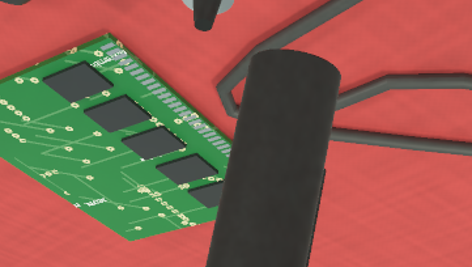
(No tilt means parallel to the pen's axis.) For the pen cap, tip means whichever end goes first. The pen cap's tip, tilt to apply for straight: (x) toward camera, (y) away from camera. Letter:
y
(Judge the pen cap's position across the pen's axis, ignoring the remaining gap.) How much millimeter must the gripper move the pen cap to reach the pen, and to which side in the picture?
12 mm to the left
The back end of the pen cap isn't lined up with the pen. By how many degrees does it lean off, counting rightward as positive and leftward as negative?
-6°
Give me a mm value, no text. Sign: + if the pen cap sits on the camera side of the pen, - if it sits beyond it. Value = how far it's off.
-3
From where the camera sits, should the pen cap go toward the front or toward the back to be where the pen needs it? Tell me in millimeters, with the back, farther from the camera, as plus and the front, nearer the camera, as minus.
-3 mm
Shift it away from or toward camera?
Toward
